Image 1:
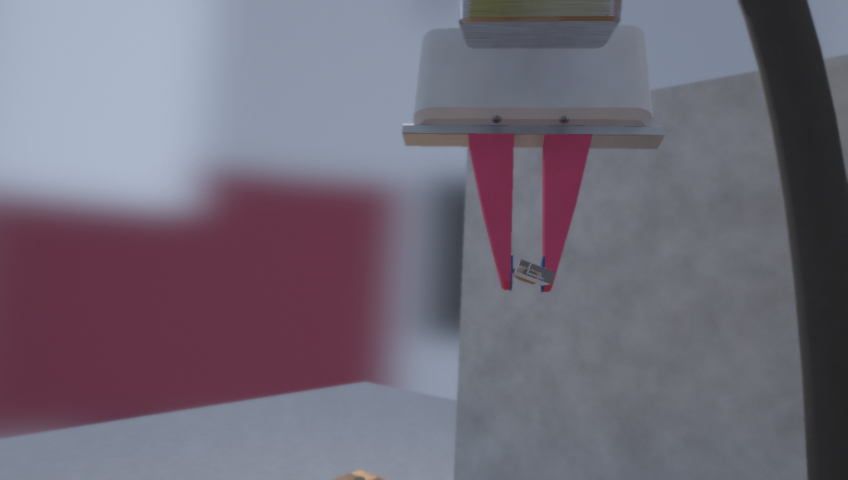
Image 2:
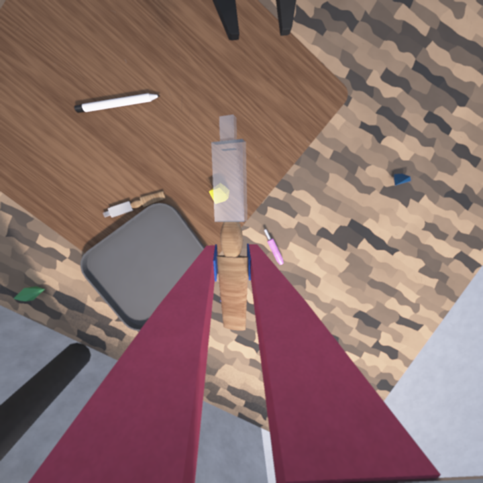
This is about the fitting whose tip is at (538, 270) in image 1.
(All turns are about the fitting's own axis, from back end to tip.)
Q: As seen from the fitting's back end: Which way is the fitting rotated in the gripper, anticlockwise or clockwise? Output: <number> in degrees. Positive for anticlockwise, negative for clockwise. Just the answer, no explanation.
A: 18.6
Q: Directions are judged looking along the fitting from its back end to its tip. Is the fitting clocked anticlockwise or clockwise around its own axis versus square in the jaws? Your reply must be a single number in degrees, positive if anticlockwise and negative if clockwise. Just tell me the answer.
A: 18.6
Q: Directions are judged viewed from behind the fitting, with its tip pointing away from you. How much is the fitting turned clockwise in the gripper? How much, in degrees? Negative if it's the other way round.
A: -18.6
